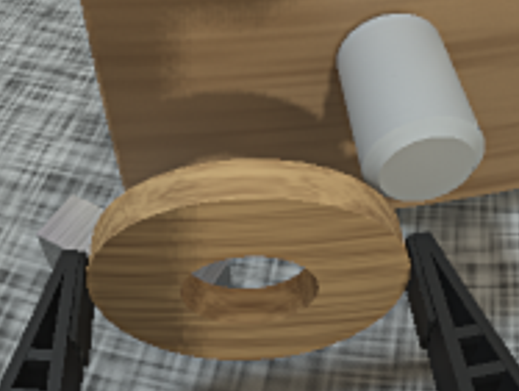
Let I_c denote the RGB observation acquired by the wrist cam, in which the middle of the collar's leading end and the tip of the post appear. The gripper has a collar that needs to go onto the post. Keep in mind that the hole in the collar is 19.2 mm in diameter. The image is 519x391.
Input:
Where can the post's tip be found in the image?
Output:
(427, 170)

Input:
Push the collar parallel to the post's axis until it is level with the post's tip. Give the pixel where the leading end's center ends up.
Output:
(245, 236)

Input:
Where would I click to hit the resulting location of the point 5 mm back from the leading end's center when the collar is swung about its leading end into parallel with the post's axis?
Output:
(249, 283)

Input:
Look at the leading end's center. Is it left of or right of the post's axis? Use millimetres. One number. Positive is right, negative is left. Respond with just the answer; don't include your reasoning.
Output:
-27.6

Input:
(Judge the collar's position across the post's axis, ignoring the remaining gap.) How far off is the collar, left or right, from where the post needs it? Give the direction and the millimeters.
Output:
27.6 mm left

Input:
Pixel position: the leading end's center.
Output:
(247, 255)

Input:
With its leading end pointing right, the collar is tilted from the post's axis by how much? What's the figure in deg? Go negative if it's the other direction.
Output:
0

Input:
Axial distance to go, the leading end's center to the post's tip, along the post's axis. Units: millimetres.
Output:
3.6 mm

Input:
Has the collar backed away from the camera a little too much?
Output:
Yes

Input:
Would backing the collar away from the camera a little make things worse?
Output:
Yes

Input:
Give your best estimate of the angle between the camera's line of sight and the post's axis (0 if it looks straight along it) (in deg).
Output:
51°
